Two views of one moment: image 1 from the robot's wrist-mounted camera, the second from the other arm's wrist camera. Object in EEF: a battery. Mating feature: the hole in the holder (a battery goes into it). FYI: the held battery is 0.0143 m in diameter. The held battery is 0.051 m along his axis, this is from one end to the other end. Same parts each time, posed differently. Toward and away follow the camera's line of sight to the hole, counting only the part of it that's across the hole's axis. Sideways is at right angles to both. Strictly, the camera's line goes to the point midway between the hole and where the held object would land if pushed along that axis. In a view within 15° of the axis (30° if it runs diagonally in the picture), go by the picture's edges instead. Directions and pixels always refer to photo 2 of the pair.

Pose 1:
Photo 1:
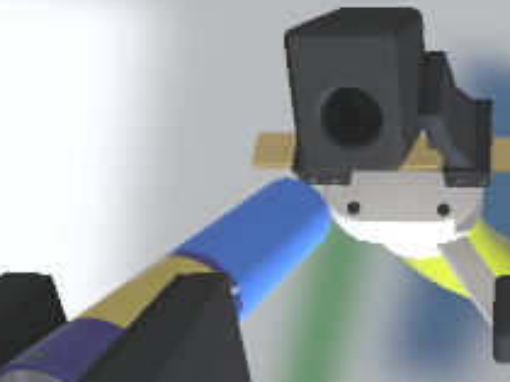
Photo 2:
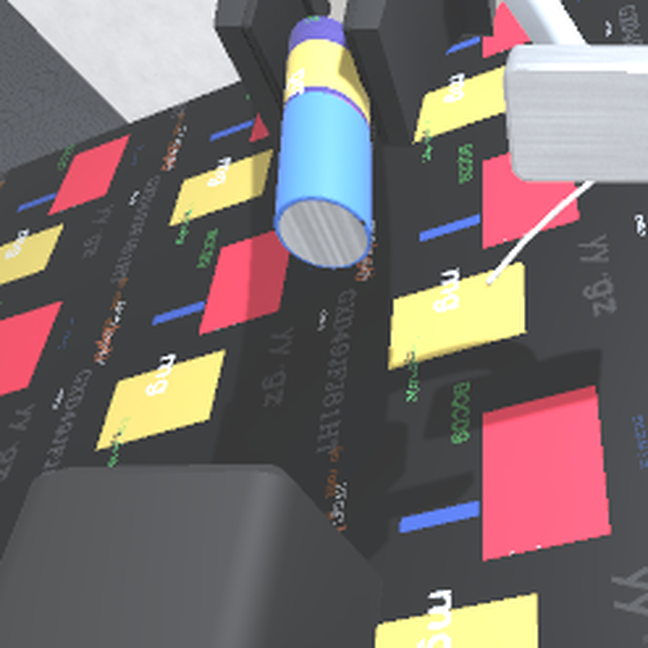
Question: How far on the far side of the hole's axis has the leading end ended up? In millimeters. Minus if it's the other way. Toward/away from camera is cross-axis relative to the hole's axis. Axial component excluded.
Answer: -4.8
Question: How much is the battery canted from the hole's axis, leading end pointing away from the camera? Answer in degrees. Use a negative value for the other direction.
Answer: -4.7
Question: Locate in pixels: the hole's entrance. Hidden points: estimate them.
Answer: (239, 516)

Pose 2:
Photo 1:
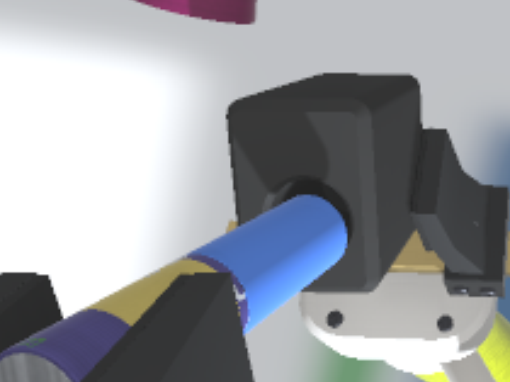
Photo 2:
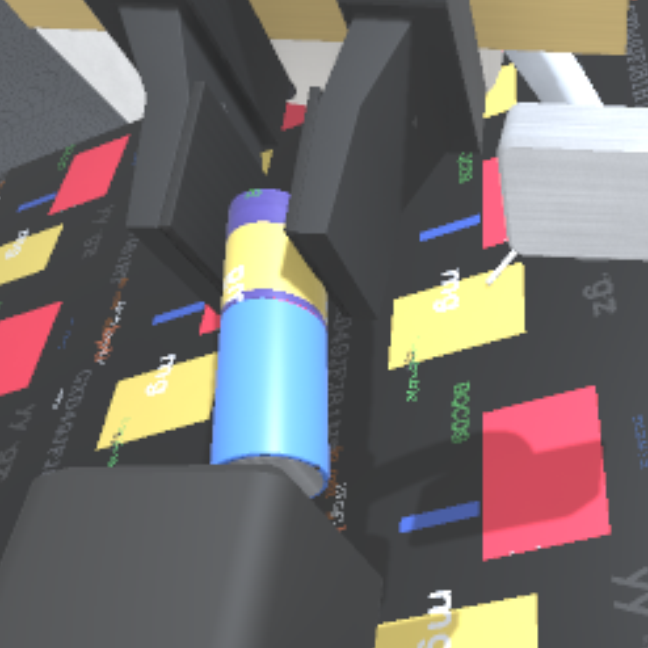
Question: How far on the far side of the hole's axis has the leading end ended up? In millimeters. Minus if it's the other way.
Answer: -1.7
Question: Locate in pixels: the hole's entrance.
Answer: (239, 516)
